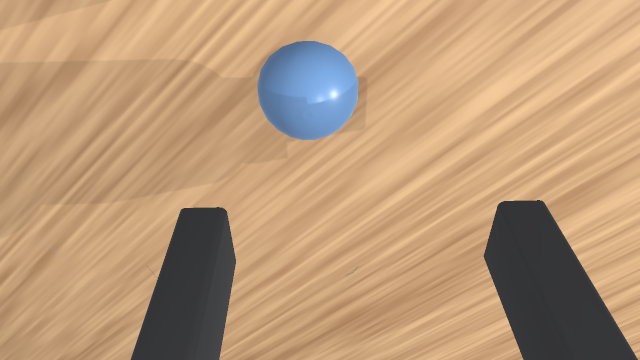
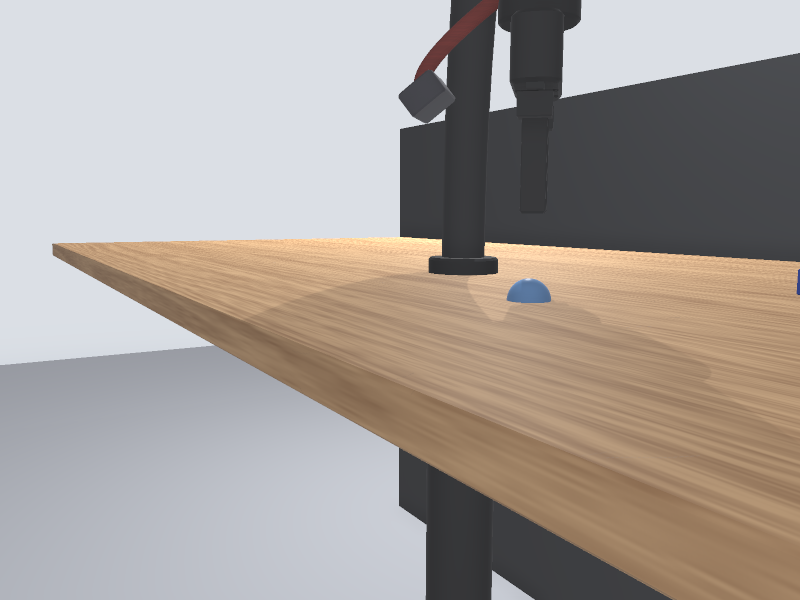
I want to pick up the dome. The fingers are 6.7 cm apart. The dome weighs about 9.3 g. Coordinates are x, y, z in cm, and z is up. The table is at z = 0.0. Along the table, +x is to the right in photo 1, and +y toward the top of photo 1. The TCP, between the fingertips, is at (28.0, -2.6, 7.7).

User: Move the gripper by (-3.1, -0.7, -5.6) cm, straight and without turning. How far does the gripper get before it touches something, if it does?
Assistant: All the way

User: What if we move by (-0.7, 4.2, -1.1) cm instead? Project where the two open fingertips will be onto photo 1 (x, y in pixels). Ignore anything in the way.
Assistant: (187, 64) and (483, 58)

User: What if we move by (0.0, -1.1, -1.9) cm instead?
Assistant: (245, 215) and (463, 211)
